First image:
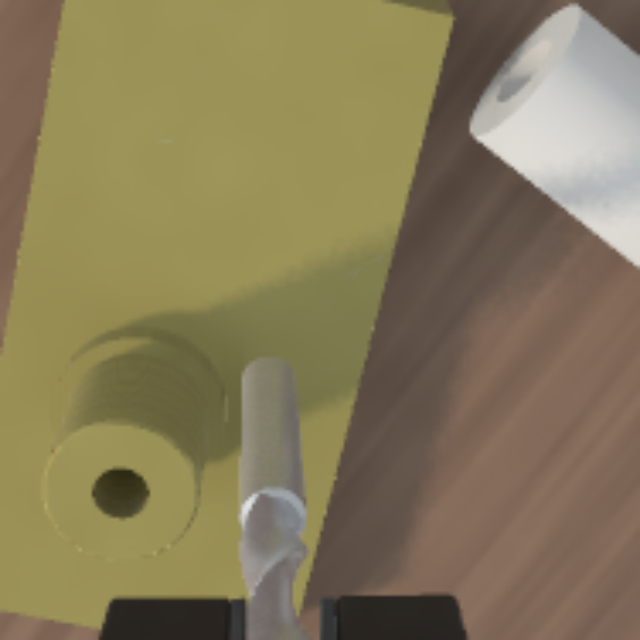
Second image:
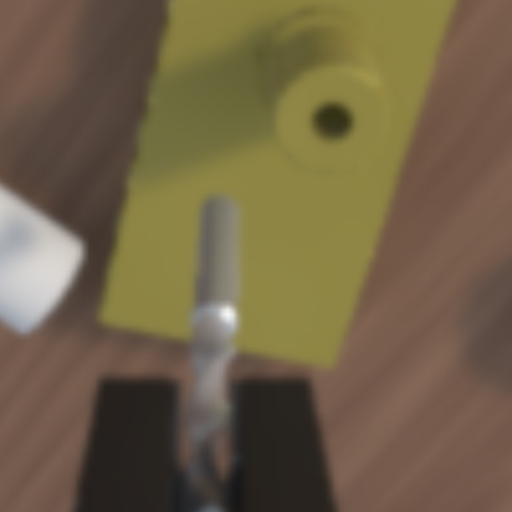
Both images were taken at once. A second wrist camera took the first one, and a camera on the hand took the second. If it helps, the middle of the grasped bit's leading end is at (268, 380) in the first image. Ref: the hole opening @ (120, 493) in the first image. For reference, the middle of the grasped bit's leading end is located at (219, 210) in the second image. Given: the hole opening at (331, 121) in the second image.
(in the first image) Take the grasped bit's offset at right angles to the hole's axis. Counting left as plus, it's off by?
-14.3 mm
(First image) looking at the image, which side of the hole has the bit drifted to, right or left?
right
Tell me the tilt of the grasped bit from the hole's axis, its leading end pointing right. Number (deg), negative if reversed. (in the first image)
-1.6
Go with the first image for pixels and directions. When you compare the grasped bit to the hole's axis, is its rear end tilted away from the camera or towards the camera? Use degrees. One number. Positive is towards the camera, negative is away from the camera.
2.1
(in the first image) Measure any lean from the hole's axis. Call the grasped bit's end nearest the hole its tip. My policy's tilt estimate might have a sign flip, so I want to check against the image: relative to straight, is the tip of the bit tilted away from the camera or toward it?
The tip is tilted away from the camera.
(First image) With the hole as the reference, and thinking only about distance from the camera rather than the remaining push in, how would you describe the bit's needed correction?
Further from the camera
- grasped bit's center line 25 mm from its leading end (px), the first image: (272, 482)
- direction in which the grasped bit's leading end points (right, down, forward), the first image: [-0.05, -0.29, 0.96]
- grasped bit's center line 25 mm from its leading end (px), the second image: (215, 296)
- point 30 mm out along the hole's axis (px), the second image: (350, 211)
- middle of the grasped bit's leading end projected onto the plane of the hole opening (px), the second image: (219, 206)
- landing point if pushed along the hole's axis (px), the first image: (268, 375)
